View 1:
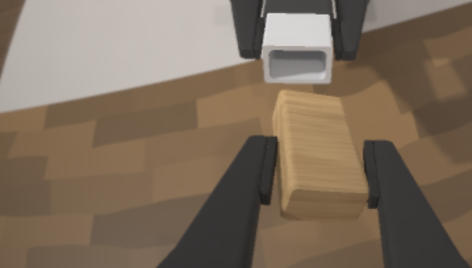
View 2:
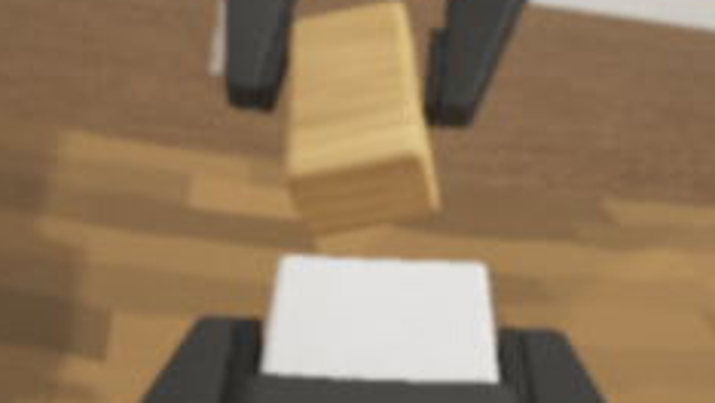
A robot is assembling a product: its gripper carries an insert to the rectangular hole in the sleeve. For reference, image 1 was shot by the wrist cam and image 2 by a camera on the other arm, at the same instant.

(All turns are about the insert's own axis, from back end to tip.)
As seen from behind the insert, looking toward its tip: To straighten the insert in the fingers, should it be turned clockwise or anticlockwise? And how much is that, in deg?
anticlockwise, 14 degrees
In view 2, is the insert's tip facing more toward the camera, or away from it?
toward
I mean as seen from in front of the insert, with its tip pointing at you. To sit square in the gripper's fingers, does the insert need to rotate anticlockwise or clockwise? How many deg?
clockwise, 14 degrees
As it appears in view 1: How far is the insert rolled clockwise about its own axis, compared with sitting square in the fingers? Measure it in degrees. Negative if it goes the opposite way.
14
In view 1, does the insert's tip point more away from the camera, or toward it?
away
